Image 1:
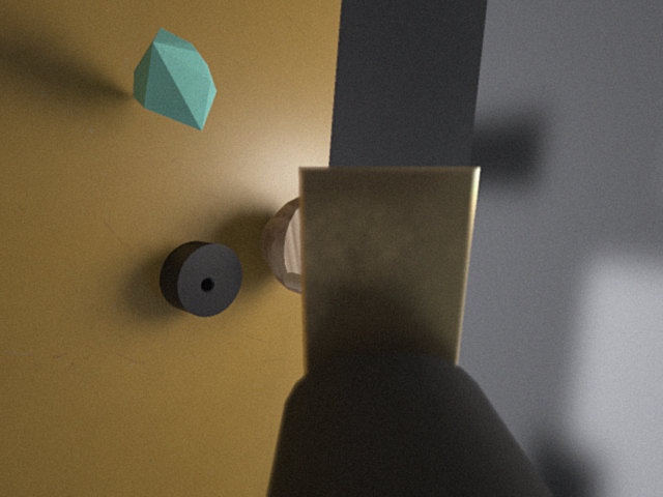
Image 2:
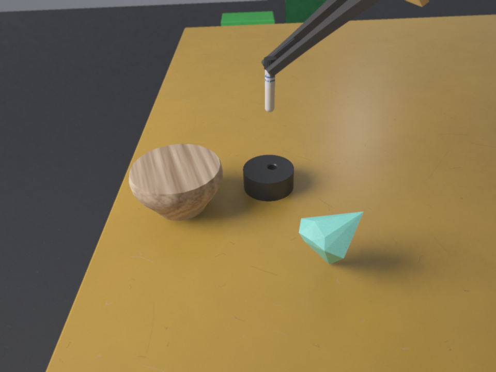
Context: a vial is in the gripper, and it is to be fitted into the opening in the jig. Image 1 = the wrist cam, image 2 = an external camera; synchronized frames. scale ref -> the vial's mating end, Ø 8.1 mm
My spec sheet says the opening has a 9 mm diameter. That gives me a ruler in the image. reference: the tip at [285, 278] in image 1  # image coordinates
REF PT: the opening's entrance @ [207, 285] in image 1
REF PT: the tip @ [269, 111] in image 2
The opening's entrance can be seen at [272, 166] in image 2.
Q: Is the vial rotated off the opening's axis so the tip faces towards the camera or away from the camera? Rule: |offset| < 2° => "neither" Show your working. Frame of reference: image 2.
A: If it were straight, the vial would be seen about 63° from end-on
It's seen about 66° from end-on
Its rear end leans 66 - 63 = 3° away from the camera, so its tip points towards the camera
Answer: towards
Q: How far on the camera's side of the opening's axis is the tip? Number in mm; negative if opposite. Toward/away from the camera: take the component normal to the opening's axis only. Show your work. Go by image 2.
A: Image 2: tip at [269, 111], opening at [272, 166]
Image 1: tip at [285, 278], opening at [207, 285]
Let g be the gap along the axis, d the offset away from image 2's camera, and s the offset to the right in image 2
s ≈ -1.8 mm
In image 2 it looks 46.9 mm out along the axis: 0.83 g + 0.56 d = 46.9
In image 1 it looks -15.3 mm across the axis (down is positive): 0.95 d + 0.31 s = -15.3
Solving: g = 67.0 mm, d = -15.5 mm
Answer: 15.5
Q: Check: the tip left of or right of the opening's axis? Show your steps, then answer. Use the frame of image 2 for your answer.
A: Tip at [269, 111], opening at [272, 166]
Gap along the axis ≈ 66.8 mm
Pushed straight in, it lands at [270, 175]
Its miss has a component of 1.8 px left
Scale that way ≈ 1.04 px/mm
Offset = 1.8 / 1.04 = 1.7 mm
Answer: left
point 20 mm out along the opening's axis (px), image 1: [226, 290]
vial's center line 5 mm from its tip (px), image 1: [292, 279]
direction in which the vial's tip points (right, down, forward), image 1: [-0.80, -0.15, 0.58]
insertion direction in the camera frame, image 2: [0.04, 0.81, 0.59]
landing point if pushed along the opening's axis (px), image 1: [211, 262]
